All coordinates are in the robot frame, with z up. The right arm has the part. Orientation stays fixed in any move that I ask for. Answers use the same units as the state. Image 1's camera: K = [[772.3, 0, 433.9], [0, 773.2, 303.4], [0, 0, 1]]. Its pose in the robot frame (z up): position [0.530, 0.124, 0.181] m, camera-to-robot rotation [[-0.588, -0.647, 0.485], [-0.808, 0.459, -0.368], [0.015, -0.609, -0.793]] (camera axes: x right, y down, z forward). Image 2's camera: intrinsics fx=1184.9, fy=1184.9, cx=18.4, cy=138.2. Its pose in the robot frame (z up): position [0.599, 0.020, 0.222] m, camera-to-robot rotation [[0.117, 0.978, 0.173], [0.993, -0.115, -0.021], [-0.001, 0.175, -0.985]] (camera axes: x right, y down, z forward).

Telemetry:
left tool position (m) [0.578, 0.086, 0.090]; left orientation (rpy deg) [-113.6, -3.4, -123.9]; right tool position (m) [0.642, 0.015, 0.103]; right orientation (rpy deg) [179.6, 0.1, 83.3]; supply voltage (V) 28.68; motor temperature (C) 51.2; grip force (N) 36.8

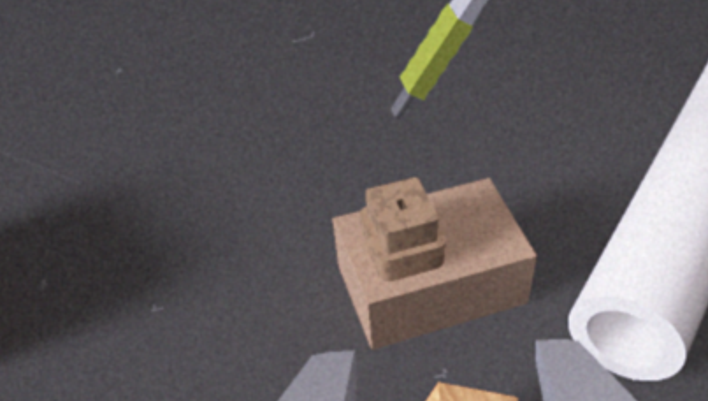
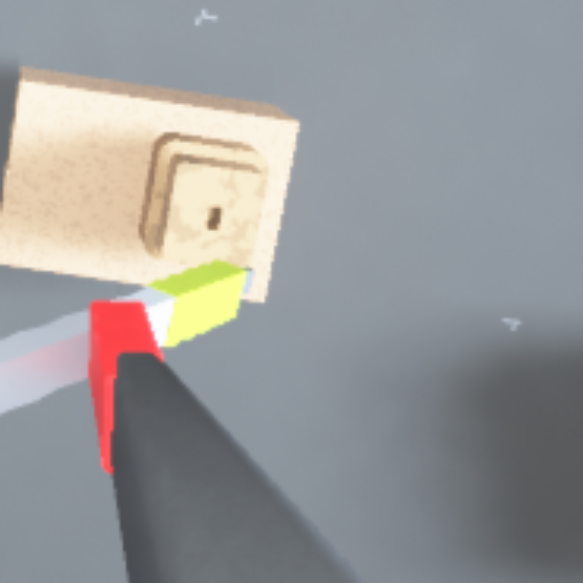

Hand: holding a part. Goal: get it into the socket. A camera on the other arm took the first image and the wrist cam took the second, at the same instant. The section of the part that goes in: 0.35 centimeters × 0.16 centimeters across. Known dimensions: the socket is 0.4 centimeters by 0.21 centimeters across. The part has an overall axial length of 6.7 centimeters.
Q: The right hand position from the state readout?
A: [0.642, 0.015, 0.103]

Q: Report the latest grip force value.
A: 36.8 N

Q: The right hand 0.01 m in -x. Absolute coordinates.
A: [0.632, 0.015, 0.103]
